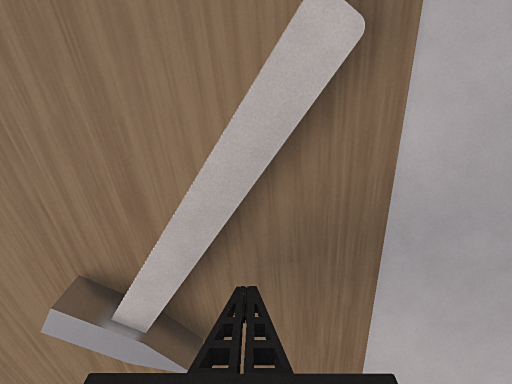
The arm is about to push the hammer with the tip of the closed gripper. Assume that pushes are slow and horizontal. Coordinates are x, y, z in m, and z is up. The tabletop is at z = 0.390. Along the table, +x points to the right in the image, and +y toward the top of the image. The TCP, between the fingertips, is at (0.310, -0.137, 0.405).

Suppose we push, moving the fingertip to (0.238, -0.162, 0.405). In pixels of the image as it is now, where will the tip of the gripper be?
(129, 318)

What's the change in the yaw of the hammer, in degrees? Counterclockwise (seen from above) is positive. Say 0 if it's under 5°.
18

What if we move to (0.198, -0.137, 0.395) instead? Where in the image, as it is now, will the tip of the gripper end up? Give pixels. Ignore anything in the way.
(59, 273)

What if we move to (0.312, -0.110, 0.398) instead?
(250, 243)
